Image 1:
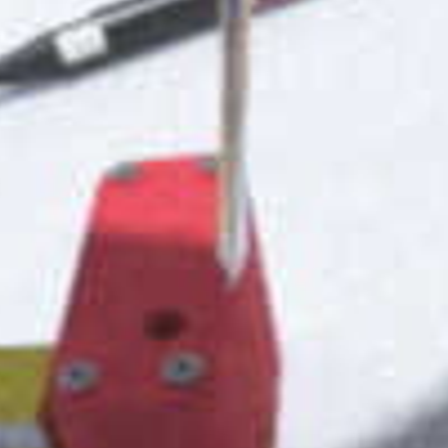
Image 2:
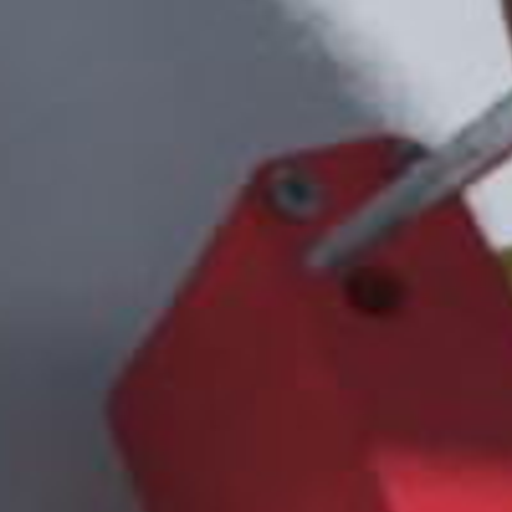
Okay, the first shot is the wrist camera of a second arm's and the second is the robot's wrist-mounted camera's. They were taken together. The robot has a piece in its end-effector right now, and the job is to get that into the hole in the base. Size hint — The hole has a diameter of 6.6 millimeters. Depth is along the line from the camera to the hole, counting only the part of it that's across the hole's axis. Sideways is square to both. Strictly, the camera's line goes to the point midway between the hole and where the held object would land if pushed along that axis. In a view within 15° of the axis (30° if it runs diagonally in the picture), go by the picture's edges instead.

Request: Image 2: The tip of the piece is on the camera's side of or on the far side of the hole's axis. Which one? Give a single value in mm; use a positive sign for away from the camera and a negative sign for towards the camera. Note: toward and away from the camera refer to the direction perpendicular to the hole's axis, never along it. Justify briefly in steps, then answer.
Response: Image 2: leading end at x=308, y=274, hole at x=372, y=286
Image 1: leading end at x=230, y=288, hole at x=165, y=323
Let g be the gap along the axis, d the offset away from image 2's camera, and s the offset to the right in image 2
s ≈ -6.0 mm
In image 2 it looks -3.1 mm out along the axis: 0.67 g + 0.74 d + 0.02 s = -3.1
In image 1 it looks 2.7 mm out along the axis: 0.77 g - 0.17 d + 0.61 s = 2.7
Solving: g = 6.1 mm, d = -9.6 mm
So: -9.6

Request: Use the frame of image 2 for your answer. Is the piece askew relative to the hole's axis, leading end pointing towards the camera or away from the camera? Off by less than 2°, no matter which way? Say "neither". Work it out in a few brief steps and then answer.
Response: Leading end at x=308, y=274
30 mm back along its center line: x=432, y=184
If it were straight, that would be at x=438, y=88
The difference has a component of 66.2 px towards the camera
At about 7.9 px/mm, that's 66.2 / 7.9 = 8.4 mm
Its upper end leans asin(8.4 / 30) = 16° that way, so its leading end points away from the camera
So: away
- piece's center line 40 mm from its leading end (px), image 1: x=236, y=31
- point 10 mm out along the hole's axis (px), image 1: x=152, y=274
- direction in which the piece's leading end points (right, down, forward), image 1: [-0.02, 0.92, 0.40]
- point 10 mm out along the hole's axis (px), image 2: x=413, y=232
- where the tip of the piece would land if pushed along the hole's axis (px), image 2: x=284, y=307
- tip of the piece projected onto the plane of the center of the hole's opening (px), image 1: x=236, y=318
